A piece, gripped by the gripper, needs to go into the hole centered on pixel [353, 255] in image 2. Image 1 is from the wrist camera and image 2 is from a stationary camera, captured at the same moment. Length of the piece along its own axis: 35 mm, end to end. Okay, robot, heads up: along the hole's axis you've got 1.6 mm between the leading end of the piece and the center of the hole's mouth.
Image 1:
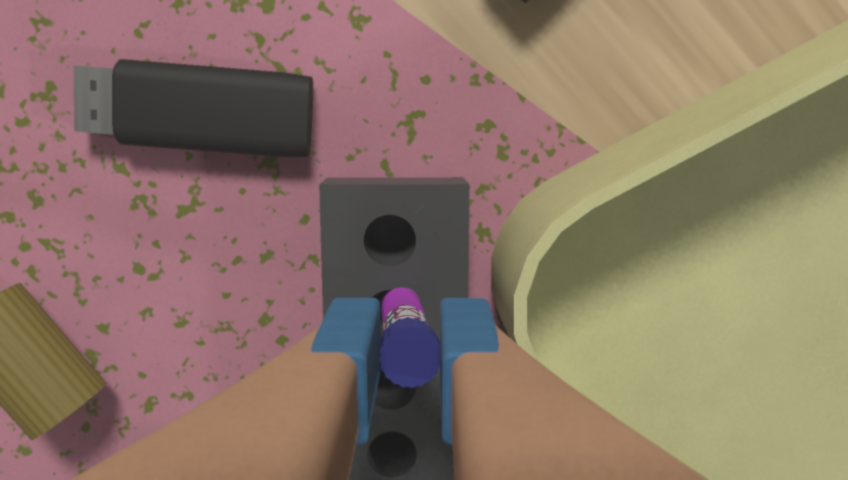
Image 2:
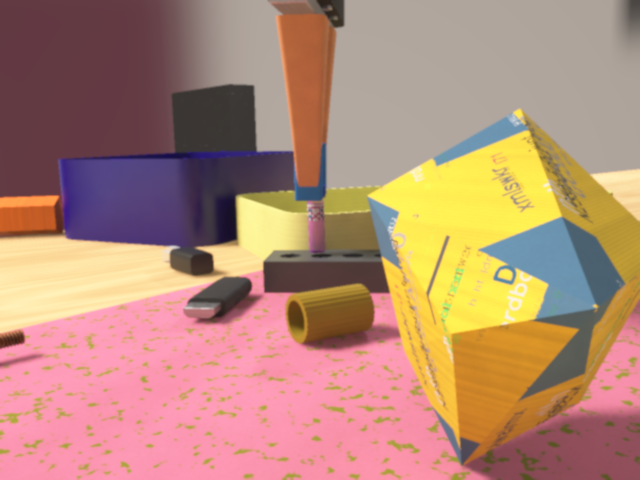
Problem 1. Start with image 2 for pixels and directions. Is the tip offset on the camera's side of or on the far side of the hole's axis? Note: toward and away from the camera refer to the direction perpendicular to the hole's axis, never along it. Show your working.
Image 2: tip at (317, 251), hole at (353, 255)
Image 1: tip at (401, 305), hole at (391, 385)
Let g be the gap along the axis, d the offset away from image 2's camera, and s the offset to the right in image 2
s ≈ -18.5 mm
In image 2 it looks 2.3 mm out along the axis: 0.98 g + 0.19 d + 0.01 s = 2.3
In image 1 it looks 1.6 mm across the axis (right is positive): 0.99 d + 0.13 s = 1.6
Solving: g = 1.8 mm, d = 4.0 mm
So: far side

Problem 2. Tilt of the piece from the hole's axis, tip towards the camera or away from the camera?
towards

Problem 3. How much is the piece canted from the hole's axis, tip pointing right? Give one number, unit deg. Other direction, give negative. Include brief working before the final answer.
Tip at (317, 251)
20 mm back along its center line: (316, 213)
If it were straight, that would be at (316, 214)
The difference has a component of 0.6 px left
At about 1.91 px/mm, that's 0.6 / 1.91 = 0.3 mm
Its tail end leans asin(0.3 / 20) = 1° that way, so its tip points right
So: 1

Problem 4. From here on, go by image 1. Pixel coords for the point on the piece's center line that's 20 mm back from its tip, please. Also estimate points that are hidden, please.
(406, 332)

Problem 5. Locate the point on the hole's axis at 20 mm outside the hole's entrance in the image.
(390, 424)

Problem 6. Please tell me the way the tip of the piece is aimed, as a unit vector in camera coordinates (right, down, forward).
[-0.09, -0.17, 0.98]

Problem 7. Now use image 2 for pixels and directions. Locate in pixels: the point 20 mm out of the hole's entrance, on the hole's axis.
(352, 217)

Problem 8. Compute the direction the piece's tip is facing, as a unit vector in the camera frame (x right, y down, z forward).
[0.04, 0.99, 0.12]

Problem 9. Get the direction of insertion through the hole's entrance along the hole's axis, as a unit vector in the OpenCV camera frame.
[0.02, 0.99, 0.17]

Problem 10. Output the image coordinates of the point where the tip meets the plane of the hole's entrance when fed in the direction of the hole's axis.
(317, 254)

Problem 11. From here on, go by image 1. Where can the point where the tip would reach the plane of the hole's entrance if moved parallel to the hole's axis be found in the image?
(401, 303)

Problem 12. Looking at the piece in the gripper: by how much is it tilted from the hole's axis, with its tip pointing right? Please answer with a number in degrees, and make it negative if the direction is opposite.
-3

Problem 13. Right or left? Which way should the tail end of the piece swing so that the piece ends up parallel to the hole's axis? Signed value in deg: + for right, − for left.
-3
